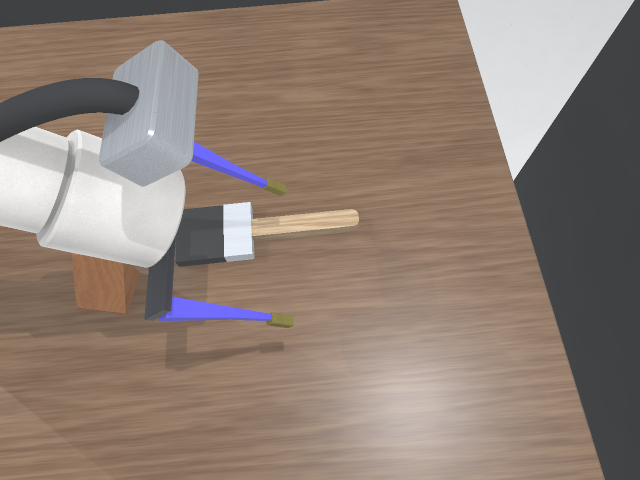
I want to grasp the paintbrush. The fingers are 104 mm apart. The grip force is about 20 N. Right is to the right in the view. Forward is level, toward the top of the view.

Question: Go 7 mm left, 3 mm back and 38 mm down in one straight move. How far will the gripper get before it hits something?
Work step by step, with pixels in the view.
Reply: Path of the gripper's tip: (286, 252) to (282, 273)
Height above the table: 68 mm to 30 mm
Nothing is in the way.
Answer: All the way
